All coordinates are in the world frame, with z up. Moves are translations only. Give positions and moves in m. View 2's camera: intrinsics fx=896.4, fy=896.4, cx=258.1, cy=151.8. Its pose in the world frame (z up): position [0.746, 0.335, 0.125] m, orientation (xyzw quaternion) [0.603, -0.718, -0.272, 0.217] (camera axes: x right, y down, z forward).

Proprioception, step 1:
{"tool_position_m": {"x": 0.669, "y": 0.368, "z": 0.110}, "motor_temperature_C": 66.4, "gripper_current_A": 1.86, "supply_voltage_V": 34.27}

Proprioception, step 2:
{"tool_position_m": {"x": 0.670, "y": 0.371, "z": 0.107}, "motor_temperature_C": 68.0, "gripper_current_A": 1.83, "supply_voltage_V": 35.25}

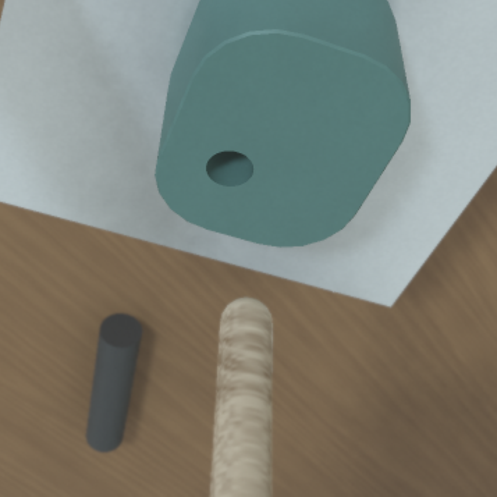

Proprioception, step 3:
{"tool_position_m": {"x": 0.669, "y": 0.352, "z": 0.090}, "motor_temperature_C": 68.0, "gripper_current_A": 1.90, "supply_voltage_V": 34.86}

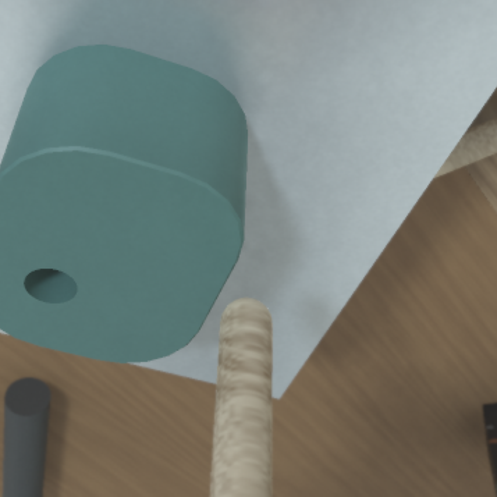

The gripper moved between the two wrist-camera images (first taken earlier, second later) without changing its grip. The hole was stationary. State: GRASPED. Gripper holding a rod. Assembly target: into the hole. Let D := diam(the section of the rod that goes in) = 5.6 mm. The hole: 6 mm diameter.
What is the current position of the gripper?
{"x": 0.669, "y": 0.352, "z": 0.090}
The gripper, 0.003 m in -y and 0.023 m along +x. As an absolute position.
{"x": 0.692, "y": 0.349, "z": 0.090}
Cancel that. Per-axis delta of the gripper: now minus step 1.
{"x": 0.000, "y": -0.016, "z": -0.020}
